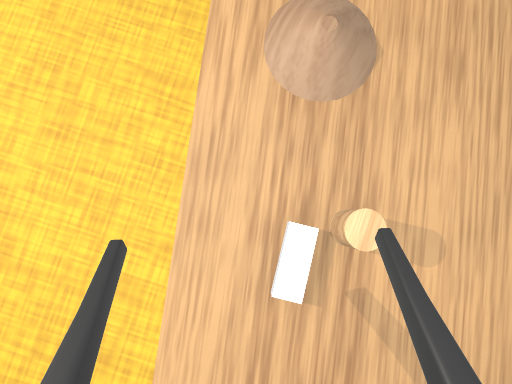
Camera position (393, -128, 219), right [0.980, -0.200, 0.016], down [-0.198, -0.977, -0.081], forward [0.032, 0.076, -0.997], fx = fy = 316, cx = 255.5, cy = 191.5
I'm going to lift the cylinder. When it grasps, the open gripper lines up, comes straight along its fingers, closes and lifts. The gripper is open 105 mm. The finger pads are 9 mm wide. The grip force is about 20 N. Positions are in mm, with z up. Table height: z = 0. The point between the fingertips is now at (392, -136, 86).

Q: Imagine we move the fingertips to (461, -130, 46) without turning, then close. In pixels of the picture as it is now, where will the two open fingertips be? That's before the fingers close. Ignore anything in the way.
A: (277, 201) and (465, 194)

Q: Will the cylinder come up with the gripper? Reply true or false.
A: false
